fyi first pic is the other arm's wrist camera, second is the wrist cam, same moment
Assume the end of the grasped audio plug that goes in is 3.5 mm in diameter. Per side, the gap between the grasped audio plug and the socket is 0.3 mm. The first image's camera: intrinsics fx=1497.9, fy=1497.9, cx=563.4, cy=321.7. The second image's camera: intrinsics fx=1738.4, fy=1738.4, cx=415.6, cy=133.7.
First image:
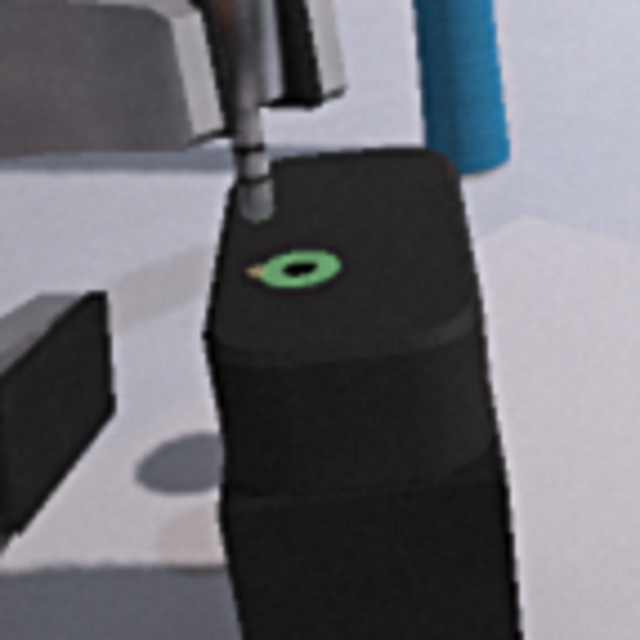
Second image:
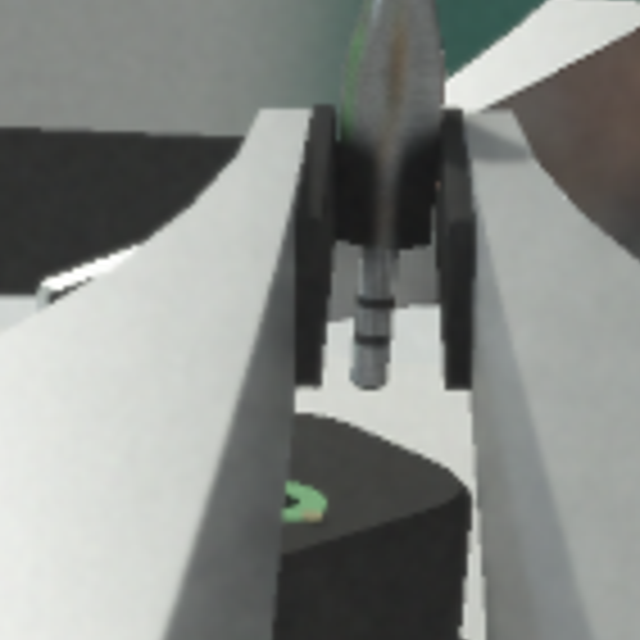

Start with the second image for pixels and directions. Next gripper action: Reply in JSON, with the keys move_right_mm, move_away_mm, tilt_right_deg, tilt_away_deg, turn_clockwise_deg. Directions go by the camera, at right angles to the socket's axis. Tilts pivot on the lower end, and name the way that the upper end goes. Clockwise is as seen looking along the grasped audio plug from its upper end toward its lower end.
{"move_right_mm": -7.5, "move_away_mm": -3.3, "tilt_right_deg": 0, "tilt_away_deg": -2, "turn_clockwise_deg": 0}
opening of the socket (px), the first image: [299, 269]
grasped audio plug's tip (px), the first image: [258, 215]
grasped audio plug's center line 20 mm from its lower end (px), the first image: [231, 35]
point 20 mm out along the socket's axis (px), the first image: [273, 104]
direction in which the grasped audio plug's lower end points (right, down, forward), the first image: [0.04, 0.87, 0.48]
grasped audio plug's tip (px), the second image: [368, 386]
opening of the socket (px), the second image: [276, 500]
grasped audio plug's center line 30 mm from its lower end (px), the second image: [395, 62]
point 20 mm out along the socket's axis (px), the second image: [291, 288]
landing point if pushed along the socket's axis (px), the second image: [359, 492]
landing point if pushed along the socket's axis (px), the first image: [272, 301]
